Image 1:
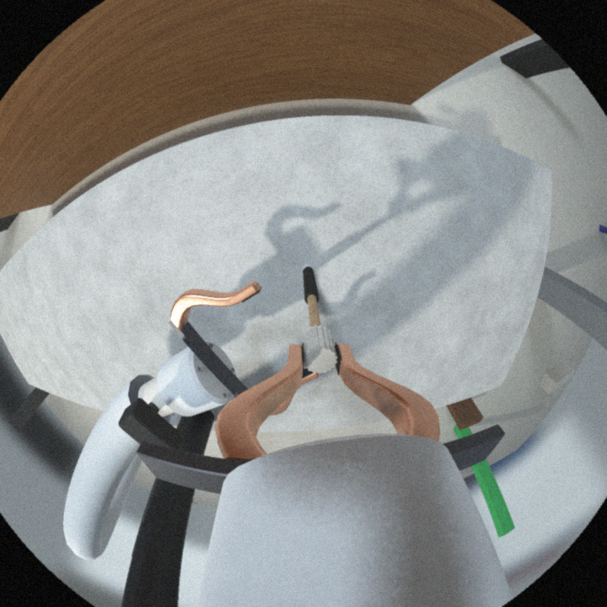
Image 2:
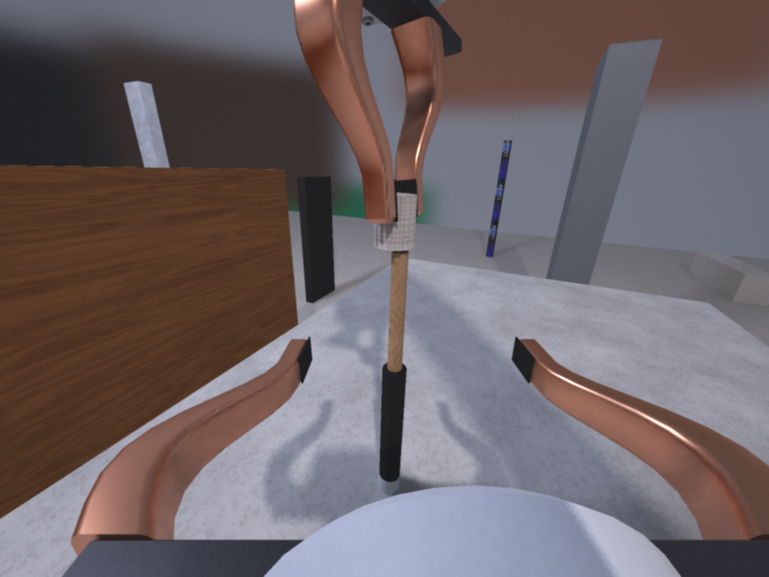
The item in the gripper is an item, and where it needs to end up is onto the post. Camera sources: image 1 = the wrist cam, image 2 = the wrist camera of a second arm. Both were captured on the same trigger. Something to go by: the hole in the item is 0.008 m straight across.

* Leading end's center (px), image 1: (317, 337)
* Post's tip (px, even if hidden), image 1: (317, 340)
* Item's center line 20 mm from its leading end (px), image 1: (320, 358)
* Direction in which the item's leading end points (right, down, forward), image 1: [0.00, -0.44, 0.90]
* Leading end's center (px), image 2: (393, 245)
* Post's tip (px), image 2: (400, 251)
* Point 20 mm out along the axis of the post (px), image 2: (402, 205)
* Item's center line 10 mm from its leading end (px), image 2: (394, 223)
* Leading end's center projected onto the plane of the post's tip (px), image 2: (393, 250)
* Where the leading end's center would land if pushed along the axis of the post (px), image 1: (317, 335)
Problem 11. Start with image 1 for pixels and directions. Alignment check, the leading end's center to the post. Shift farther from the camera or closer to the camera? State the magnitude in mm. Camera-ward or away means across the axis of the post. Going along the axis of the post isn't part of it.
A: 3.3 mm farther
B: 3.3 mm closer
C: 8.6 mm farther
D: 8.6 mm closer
A
